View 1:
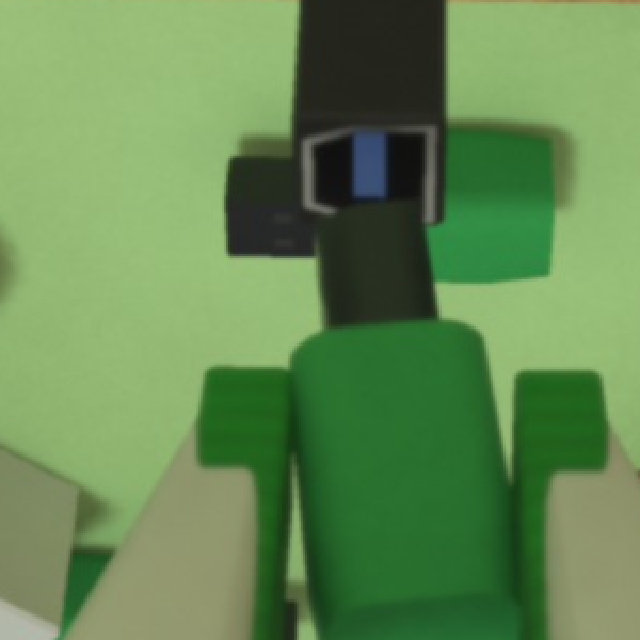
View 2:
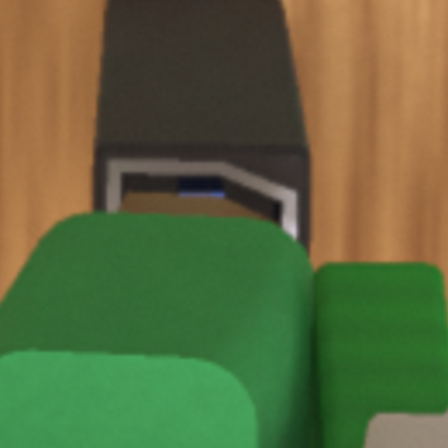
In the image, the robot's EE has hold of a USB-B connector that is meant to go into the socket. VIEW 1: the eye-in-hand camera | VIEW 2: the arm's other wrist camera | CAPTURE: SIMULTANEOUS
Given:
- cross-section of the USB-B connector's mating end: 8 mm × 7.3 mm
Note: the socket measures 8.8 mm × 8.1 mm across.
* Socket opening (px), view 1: [369, 174]
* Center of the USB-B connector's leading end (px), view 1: [367, 239]
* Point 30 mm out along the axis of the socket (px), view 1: [358, 536]
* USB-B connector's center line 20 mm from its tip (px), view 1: [400, 480]
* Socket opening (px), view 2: [201, 260]
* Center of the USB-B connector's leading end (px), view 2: [202, 276]
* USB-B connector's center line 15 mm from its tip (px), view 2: [163, 367]
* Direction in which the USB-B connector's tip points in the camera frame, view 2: [0.12, -0.06, 0.99]
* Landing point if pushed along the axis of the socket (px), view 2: [201, 246]
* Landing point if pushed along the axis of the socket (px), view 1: [369, 181]
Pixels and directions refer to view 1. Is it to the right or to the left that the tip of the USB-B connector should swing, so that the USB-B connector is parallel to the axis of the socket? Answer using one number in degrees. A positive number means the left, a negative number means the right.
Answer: -7
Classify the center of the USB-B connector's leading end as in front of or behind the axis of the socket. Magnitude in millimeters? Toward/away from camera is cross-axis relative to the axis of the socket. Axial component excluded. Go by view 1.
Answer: 0.7 mm behind
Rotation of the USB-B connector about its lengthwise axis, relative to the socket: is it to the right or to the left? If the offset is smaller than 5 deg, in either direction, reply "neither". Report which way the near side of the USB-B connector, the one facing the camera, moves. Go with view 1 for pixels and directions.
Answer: neither
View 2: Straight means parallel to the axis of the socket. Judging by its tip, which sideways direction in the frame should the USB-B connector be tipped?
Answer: Left
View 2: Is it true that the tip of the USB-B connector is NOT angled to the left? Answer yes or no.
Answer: yes
